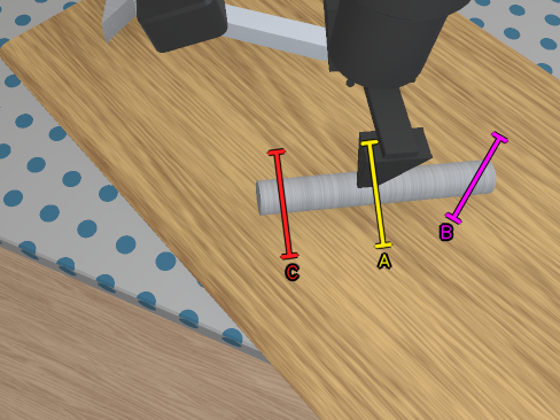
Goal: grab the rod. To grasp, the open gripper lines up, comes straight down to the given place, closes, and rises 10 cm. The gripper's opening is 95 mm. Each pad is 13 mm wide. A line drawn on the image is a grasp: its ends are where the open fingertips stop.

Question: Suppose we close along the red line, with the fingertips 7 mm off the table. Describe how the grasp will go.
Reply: It's held firmly, and lifts cleanly.
